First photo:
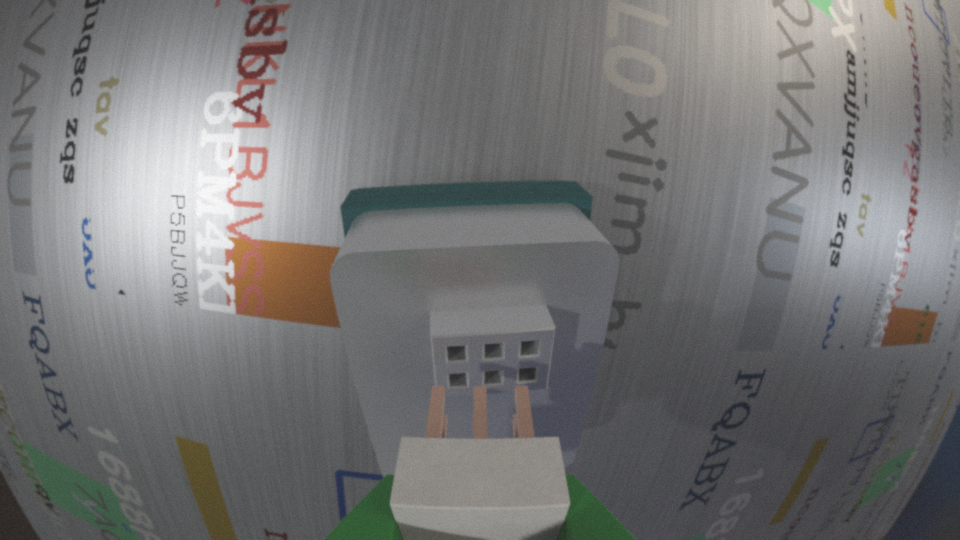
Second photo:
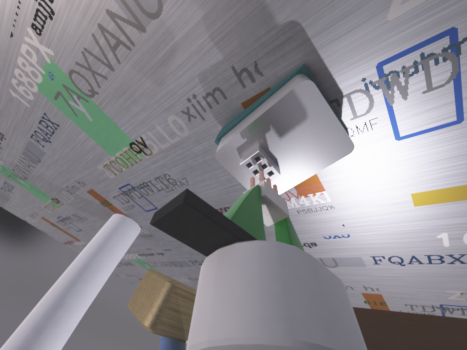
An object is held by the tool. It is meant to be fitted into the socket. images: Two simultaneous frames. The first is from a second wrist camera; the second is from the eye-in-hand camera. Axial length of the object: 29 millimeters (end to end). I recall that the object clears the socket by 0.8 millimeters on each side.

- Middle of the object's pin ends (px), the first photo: (479, 404)
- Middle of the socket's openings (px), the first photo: (493, 365)
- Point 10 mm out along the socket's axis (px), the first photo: (499, 398)
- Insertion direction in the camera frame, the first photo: [-0.10, -0.47, 0.87]
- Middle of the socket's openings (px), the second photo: (260, 169)
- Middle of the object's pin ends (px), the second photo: (263, 181)
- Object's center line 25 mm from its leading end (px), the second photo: (266, 207)
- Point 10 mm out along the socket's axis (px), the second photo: (260, 177)
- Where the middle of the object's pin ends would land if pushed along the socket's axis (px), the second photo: (263, 173)
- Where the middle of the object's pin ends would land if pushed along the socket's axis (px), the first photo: (474, 367)
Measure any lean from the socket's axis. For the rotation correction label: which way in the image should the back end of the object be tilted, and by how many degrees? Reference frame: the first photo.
Right, 6°
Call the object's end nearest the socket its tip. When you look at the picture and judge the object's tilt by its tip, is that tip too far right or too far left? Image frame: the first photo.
The tip is too far right.
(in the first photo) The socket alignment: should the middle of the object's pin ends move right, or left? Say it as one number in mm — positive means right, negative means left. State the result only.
4.2
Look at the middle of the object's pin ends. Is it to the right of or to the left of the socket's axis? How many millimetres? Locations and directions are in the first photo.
Left, 4.2 mm
